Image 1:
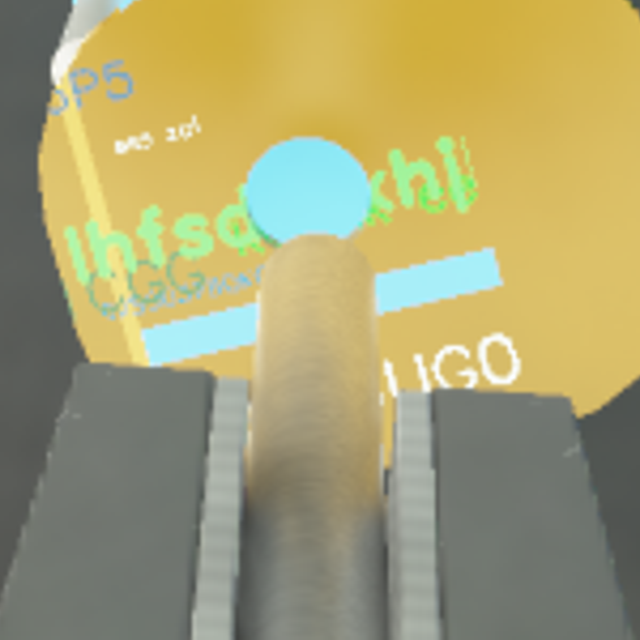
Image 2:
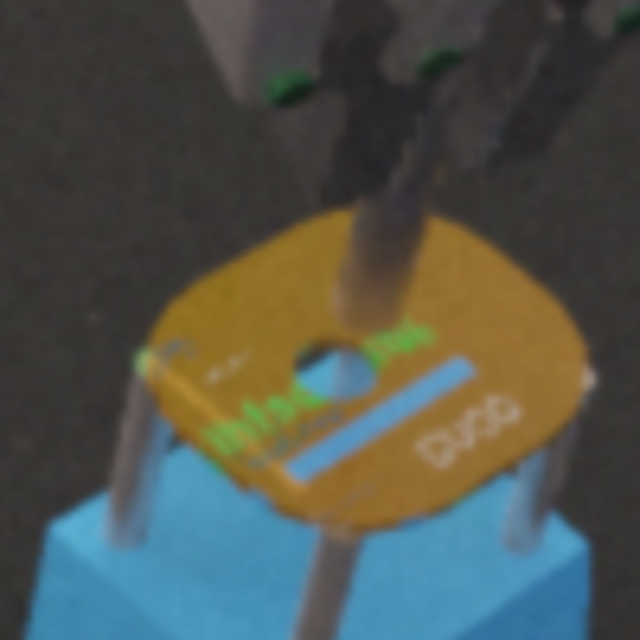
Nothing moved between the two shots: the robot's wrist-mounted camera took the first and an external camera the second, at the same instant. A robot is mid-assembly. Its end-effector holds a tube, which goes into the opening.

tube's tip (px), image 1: [317, 287]
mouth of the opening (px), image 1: [307, 198]
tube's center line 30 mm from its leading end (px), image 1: [313, 557]
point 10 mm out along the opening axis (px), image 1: [305, 262]
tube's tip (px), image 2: [367, 310]
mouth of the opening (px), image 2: [336, 368]
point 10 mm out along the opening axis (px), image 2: [352, 306]
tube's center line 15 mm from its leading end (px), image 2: [392, 214]
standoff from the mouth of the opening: 10.5 mm
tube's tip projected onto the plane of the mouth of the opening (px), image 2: [349, 375]
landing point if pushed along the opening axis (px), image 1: [319, 219]
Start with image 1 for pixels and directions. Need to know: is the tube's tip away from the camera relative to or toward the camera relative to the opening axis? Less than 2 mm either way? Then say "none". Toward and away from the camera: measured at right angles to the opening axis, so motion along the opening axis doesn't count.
none
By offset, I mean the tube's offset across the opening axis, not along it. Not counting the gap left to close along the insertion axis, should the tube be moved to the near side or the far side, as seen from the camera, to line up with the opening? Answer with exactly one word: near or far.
near
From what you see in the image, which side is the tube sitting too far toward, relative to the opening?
The right
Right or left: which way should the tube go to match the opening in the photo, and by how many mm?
Left, 0.8 mm
